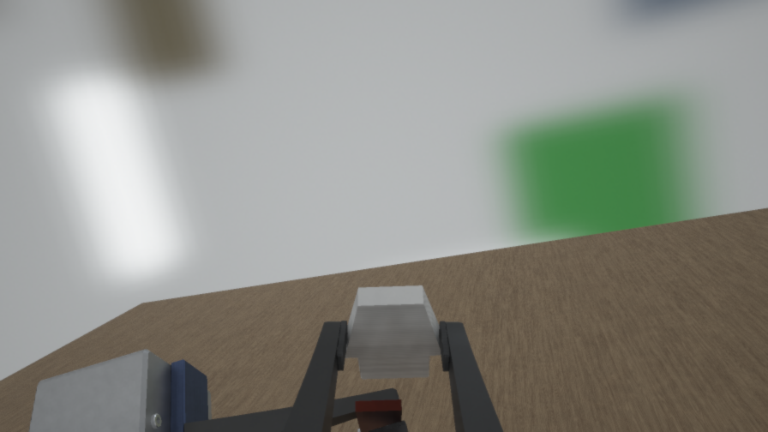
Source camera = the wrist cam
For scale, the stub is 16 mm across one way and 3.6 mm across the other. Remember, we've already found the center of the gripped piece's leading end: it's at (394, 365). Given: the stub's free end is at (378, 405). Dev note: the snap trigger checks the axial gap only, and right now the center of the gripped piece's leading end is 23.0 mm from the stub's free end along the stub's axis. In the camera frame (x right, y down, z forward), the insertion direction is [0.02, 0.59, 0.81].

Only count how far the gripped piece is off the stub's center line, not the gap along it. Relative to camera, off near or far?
Far

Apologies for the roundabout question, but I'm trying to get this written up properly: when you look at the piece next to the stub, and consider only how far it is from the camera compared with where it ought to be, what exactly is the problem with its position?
It's too far from the camera

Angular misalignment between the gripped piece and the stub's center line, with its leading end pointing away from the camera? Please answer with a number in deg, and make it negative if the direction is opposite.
-8

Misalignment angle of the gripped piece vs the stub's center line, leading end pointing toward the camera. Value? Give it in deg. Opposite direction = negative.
+8

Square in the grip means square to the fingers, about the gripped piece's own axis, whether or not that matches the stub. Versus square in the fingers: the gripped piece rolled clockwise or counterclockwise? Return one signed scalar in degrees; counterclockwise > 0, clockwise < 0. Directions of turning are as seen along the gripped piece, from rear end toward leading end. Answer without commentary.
+1
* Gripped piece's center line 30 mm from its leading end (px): (391, 312)
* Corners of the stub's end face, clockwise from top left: (355, 401), (401, 399), (401, 410), (355, 411)
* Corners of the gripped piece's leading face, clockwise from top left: (361, 354), (427, 352), (429, 377), (360, 379)
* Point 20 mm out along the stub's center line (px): (376, 388)
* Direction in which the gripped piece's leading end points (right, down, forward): [0.04, 0.70, 0.72]
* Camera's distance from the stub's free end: 18.2 cm
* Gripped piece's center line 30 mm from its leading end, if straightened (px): (394, 327)
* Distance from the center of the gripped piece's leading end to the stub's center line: 8.3 mm
